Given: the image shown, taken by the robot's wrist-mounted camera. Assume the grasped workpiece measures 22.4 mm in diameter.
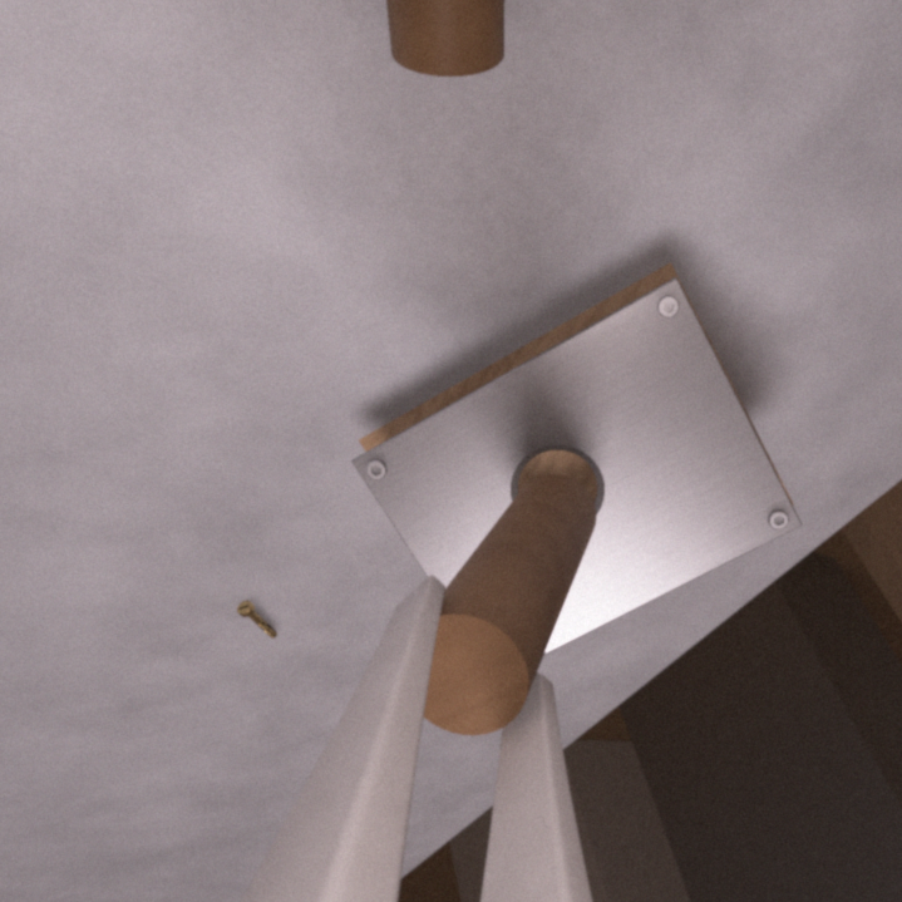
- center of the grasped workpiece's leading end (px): (555, 514)
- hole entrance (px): (557, 490)
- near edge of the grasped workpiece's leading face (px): (556, 474)
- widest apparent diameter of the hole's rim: 80 px
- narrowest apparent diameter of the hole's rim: 76 px
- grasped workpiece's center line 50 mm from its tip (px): (513, 588)
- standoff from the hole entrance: 14.9 mm
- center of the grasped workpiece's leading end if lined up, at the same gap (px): (556, 507)
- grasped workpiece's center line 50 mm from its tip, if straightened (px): (551, 594)
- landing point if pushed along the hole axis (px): (555, 496)
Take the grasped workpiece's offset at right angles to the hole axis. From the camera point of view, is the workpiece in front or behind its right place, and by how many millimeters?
Behind, 1.9 mm
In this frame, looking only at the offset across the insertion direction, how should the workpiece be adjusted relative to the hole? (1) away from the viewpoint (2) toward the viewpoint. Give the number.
2
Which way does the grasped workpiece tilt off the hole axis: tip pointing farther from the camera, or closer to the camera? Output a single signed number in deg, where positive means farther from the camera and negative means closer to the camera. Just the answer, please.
0.8
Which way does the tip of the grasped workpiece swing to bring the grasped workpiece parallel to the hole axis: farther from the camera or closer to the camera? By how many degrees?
closer, 0.8°
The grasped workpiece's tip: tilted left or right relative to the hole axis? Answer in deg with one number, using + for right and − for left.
9.4
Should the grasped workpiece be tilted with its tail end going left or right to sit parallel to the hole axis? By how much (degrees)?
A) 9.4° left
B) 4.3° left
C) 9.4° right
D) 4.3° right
C
